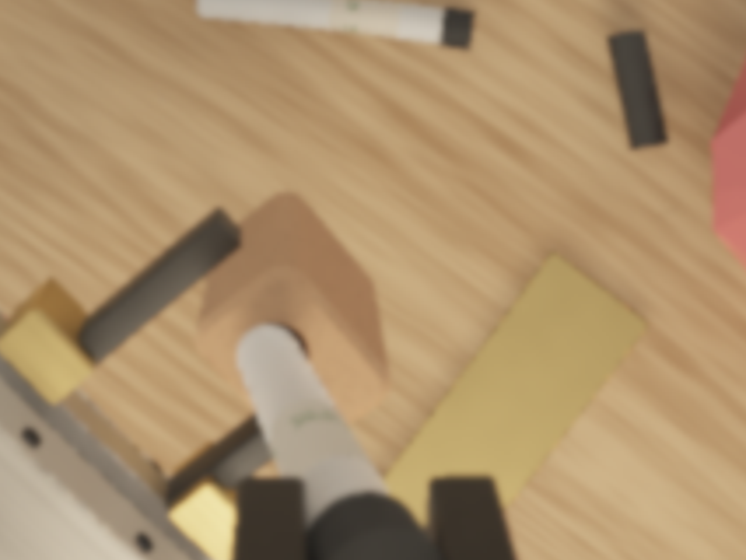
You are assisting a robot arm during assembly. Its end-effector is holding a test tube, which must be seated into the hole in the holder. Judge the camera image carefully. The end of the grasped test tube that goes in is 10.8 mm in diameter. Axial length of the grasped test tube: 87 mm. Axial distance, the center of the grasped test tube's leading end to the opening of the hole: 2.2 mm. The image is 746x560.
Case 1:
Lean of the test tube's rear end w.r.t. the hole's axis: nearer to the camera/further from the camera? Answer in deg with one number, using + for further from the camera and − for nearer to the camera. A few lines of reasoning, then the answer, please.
Tip at (266, 353)
50 mm back along its center line: (317, 454)
If it were straight, that would be at (256, 515)
The difference has a component of 57.6 px nearer to the camera
At about 6.3 px/mm, that's 57.6 / 6.3 = 9.1 mm
Its rear end leans asin(9.1 / 50) = 10° that way, so its tip points further from the camera
So: -10
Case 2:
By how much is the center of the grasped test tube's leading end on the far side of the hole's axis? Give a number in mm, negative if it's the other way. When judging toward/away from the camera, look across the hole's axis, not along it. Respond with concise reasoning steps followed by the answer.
Tip at (266, 353), hole at (276, 353)
Gap along the axis ≈ 2.2 mm
Pushed straight in, it lands at (267, 348)
Its miss has a component of 4.7 px nearer to the camera
Scale that way ≈ 5.04 px/mm
Offset = 4.7 / 5.04 = 0.9 mm
So: -0.9
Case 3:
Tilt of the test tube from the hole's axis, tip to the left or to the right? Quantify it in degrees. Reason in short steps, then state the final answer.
Tip at (266, 353)
50 mm back along its center line: (317, 454)
If it were straight, that would be at (256, 515)
The difference has a component of 57.2 px to the right
At about 7.52 px/mm, that's 57.2 / 7.52 = 7.6 mm
Its rear end leans asin(7.6 / 50) = 9° that way, so its tip points to the left
So: 9° left
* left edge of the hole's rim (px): (242, 351)
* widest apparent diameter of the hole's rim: 67 px
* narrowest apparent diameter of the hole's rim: 60 px
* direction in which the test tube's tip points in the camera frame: [-0.17, -0.35, 0.92]
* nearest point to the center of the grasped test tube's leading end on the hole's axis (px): (275, 359)
